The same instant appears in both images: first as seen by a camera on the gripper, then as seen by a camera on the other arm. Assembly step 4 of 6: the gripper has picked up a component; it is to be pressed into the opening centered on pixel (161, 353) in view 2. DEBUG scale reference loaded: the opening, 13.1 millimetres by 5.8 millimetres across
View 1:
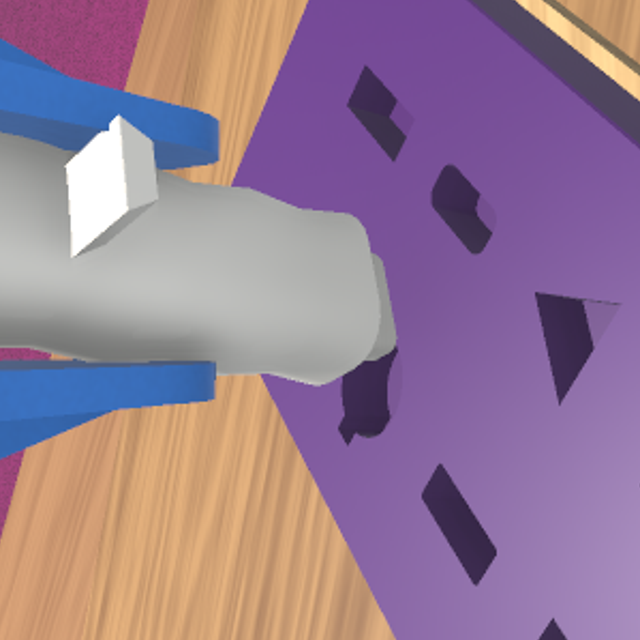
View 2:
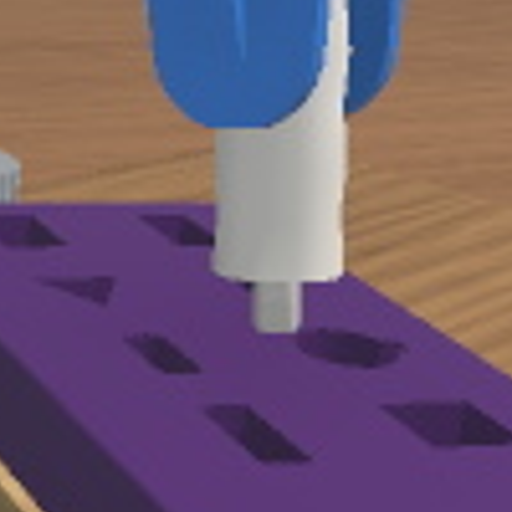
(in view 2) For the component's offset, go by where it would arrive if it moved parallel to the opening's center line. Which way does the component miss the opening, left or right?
right
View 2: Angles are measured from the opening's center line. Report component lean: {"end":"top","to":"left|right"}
{"end":"top","to":"left"}
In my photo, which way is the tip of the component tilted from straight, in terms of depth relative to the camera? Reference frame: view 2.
Toward the camera
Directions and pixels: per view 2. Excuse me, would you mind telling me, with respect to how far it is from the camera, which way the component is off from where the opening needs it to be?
Too far from the camera
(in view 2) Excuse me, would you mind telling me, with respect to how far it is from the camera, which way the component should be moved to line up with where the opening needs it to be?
Nearer the camera
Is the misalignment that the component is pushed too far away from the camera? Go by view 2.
Yes
